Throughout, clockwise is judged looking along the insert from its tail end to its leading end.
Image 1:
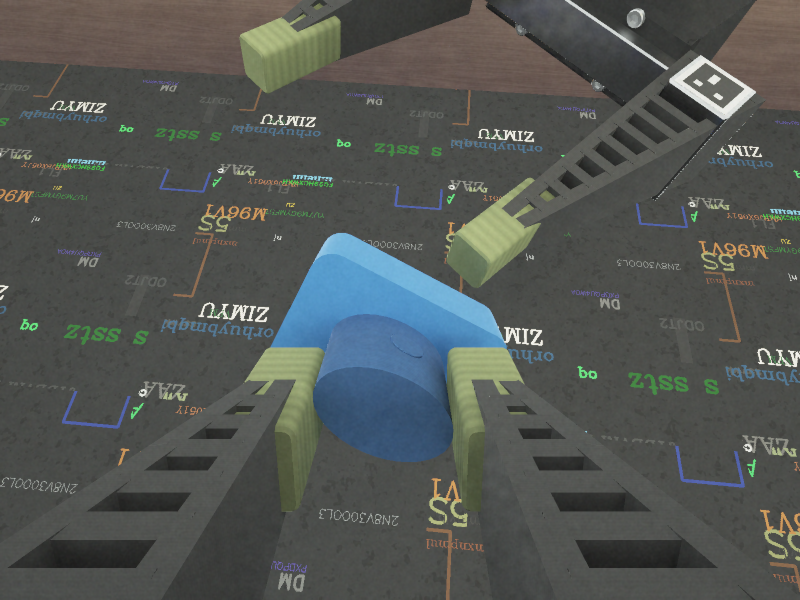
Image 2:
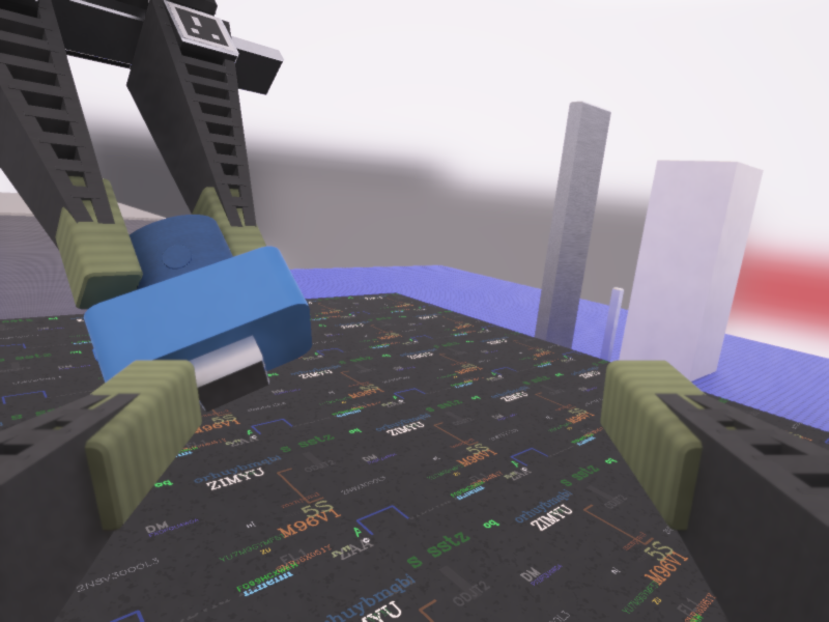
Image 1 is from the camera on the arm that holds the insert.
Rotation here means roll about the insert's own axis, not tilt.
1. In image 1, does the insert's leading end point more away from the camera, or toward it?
Away
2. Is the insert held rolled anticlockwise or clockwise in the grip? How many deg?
Clockwise, 29 degrees
